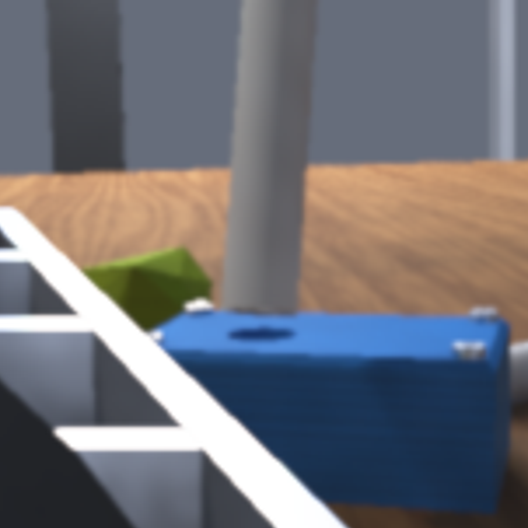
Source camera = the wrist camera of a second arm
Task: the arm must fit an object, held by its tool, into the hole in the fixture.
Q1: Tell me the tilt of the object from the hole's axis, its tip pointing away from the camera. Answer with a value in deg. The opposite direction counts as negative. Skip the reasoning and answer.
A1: -15

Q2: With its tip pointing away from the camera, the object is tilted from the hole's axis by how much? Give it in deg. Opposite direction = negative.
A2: -15

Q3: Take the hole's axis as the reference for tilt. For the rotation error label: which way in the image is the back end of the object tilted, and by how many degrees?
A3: Right, 5°

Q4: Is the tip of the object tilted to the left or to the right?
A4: The tip is tilted to the left.

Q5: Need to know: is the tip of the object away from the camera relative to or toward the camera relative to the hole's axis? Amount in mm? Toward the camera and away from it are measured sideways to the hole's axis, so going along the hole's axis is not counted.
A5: Can't tell exactly from this view: probably between 49.0 mm toward and 32.0 mm toward. A closer look or another angle would help.

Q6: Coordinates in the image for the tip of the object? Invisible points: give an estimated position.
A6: [259, 312]

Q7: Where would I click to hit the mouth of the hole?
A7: [261, 334]

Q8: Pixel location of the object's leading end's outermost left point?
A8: [220, 310]

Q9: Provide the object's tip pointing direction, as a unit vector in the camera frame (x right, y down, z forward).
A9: [-0.07, 0.99, -0.11]

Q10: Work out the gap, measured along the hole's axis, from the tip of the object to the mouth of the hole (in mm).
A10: 10.9 mm

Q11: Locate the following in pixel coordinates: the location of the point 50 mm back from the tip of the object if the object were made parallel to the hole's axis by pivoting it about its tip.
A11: [253, 46]
